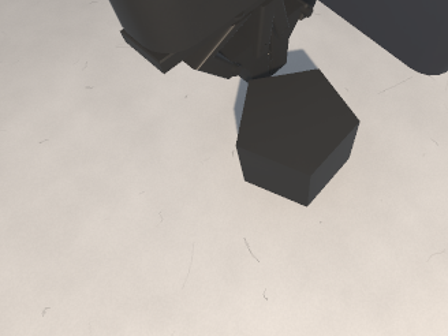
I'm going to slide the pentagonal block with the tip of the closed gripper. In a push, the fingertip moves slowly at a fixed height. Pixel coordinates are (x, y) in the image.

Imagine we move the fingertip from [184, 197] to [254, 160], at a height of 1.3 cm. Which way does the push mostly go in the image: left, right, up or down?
right

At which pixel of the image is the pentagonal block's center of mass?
[294, 136]

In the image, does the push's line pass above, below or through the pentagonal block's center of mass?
Through it

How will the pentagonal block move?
It slides along with almost no turn.
